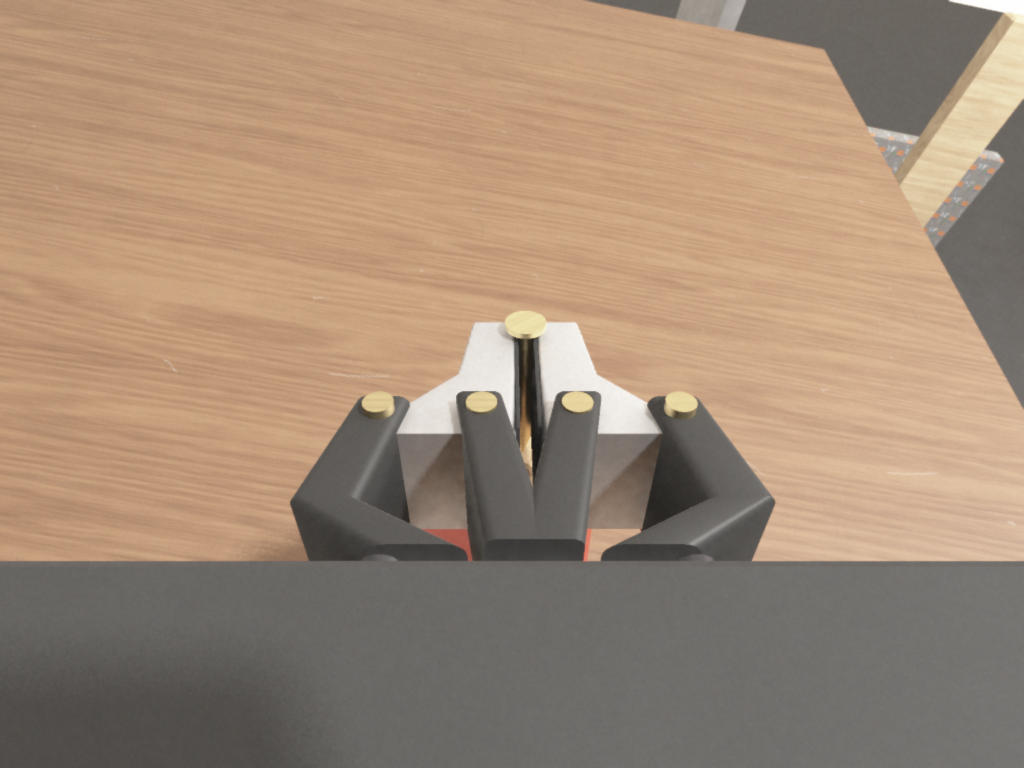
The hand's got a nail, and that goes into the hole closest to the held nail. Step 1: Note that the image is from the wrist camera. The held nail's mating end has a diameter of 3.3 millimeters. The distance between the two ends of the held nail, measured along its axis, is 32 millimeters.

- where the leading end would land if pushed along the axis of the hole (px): (522, 468)
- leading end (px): (522, 451)
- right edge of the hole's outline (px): (530, 471)

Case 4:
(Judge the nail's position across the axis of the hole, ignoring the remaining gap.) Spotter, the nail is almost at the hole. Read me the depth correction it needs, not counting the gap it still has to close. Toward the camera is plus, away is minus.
+0.9 mm

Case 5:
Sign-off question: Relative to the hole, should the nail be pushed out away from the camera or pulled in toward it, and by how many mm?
In toward the camera, 0.9 mm
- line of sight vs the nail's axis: 45°

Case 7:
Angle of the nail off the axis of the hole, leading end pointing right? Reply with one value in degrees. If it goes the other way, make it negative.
0

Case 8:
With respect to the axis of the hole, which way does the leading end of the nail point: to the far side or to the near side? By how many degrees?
0°

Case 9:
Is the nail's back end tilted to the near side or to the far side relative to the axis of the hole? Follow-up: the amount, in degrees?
0°
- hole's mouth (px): (521, 471)
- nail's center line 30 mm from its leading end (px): (525, 330)
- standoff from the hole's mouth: 0.0050 m
